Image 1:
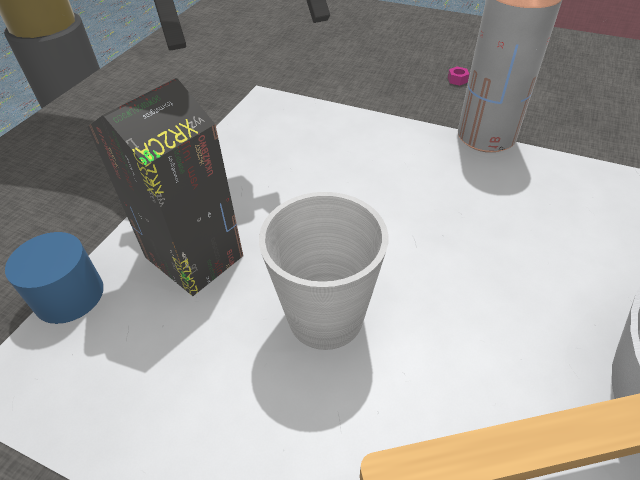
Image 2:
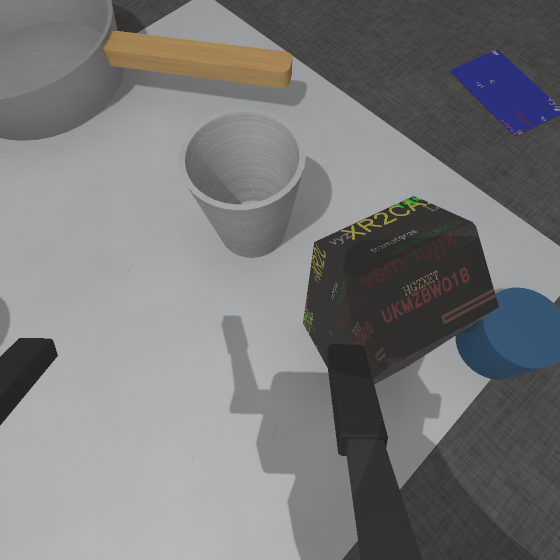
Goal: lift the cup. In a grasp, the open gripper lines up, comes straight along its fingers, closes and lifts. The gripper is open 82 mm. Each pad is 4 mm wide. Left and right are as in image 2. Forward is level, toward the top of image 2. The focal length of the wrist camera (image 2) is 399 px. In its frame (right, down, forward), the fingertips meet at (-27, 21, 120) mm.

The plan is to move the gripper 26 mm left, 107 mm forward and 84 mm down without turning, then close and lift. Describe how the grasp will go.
A finger hits the cup on the way in.

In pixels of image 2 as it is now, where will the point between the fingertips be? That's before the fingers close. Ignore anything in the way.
(193, 204)

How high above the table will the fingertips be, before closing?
56 mm
